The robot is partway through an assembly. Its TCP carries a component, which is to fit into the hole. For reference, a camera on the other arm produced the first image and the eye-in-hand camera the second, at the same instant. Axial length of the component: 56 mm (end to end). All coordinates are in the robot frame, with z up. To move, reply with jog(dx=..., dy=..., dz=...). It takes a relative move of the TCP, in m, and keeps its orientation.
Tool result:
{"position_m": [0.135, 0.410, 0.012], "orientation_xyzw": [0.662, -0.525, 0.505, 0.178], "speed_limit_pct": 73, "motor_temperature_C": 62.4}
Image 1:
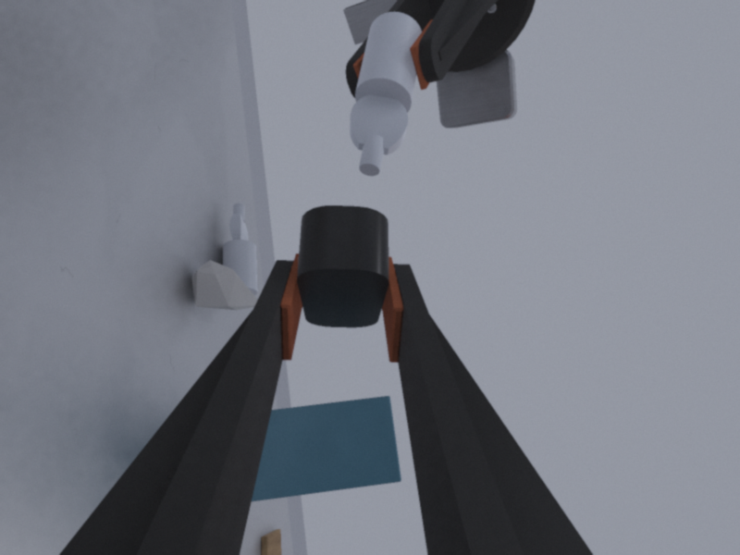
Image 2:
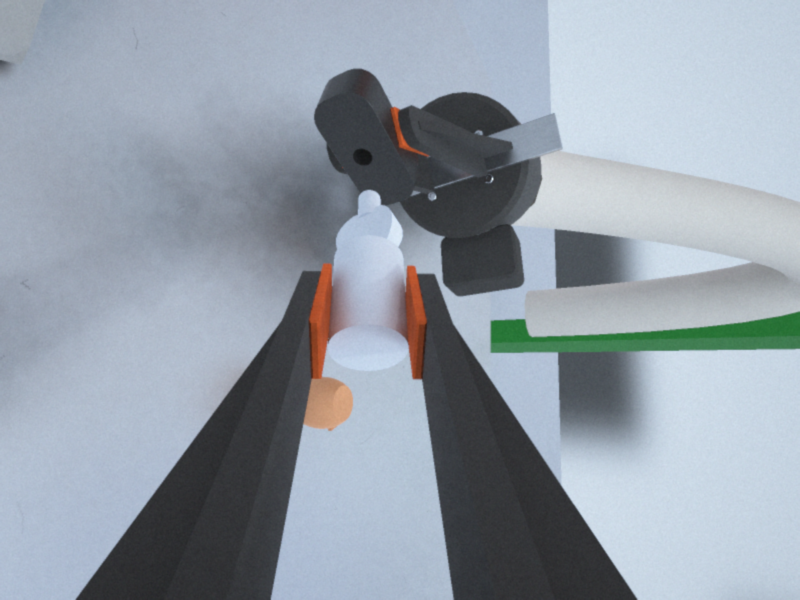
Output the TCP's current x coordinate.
0.135
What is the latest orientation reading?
[0.662, -0.525, 0.505, 0.178]
